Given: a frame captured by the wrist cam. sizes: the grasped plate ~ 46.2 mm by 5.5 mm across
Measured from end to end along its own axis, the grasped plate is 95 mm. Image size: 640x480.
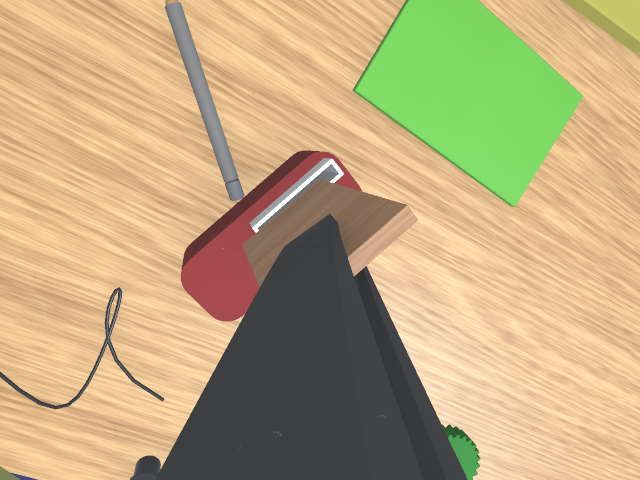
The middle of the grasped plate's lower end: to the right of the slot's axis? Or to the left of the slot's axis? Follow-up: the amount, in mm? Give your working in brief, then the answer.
Tip at [284, 216], slot at [298, 200]
Gap along the axis ≈ 7.9 mm
Pushed straight in, it lands at [281, 213]
Its miss has a component of 17.2 px left
Scale that way ≈ 2.07 px/mm
Offset = 17.2 / 2.07 = 8.3 mm
So: left, 8.3 mm
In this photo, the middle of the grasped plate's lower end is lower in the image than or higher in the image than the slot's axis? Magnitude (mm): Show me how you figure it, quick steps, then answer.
Tip at [284, 216], slot at [298, 200]
Gap along the axis ≈ 7.9 mm
Pushed straight in, it lands at [281, 213]
Its miss has a component of 12.3 px toward the bottom of the picture
Scale that way ≈ 2.09 px/mm
Offset = 12.3 / 2.09 = 5.9 mm
So: lower, 5.9 mm
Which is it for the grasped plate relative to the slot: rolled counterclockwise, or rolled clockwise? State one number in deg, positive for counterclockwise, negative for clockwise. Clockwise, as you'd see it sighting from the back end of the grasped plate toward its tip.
-1
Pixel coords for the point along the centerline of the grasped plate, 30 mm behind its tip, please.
[297, 227]
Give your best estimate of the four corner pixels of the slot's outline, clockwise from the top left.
[257, 228], [331, 163], [339, 173], [265, 237]
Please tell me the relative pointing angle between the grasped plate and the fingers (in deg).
19°
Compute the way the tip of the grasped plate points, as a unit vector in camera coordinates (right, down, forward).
[-0.26, -0.20, 0.95]
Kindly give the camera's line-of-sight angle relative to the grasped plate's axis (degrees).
13°
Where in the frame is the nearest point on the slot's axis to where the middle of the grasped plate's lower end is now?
[302, 202]
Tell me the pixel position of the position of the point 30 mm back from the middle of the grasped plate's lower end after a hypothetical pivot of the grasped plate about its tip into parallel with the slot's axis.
[297, 227]
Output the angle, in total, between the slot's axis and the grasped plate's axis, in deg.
0°
